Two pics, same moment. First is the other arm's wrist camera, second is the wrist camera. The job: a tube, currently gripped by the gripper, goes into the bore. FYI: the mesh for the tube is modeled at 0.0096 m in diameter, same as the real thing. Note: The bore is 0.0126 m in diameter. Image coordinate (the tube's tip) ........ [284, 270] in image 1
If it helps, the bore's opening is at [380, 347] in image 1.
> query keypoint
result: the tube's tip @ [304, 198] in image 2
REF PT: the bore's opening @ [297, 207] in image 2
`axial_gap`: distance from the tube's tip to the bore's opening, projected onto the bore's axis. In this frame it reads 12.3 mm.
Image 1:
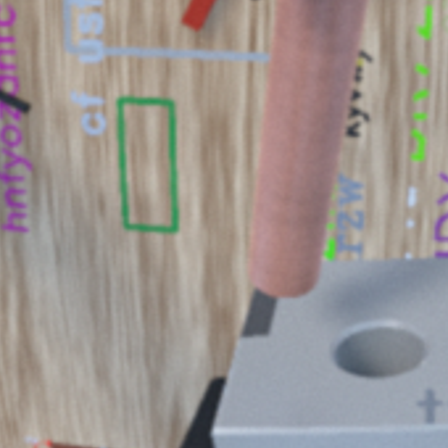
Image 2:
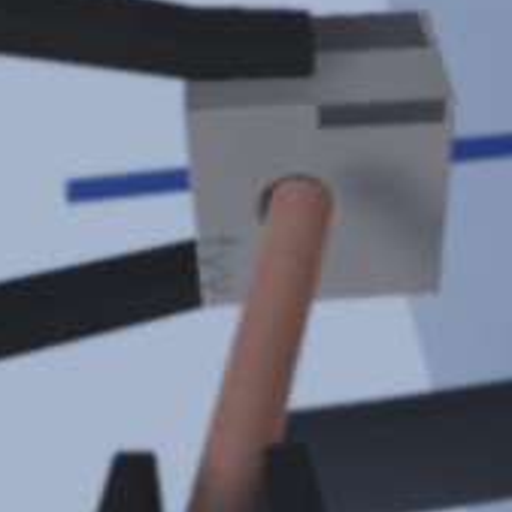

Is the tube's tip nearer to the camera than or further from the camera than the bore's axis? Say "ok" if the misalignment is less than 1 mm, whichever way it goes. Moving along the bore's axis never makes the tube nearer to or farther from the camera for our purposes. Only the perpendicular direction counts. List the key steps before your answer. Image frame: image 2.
Image 2: tip at [304, 198], bore at [297, 207]
Image 1: tip at [284, 270], bore at [380, 347]
Let g be the gap along the axis, d the offset away from image 2's camera, and s the offset to the right in image 2
s ≈ 1.3 mm
In image 2 it looks -1.2 mm out along the axis: 0.64 g + 0.77 d = -1.2
In image 1 it looks -11.8 mm across the axis (right is positive): 1.0 d + 0.02 s = -11.8
Solving: g = 12.4 mm, d = -11.8 mm
Answer: Nearer
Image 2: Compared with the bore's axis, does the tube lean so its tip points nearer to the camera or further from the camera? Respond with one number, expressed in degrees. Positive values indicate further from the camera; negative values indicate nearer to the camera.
-13
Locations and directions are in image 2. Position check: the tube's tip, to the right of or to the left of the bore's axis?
Right
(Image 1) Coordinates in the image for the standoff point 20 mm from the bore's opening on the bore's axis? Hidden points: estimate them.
[369, 217]
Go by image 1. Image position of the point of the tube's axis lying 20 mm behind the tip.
[299, 154]
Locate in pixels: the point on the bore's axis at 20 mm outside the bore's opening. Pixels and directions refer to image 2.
[306, 290]
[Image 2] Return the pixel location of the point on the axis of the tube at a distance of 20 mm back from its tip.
[276, 309]
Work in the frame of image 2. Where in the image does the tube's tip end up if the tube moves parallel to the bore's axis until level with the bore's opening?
[299, 150]
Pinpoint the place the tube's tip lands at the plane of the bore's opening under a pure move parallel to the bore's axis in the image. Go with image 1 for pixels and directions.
[294, 347]
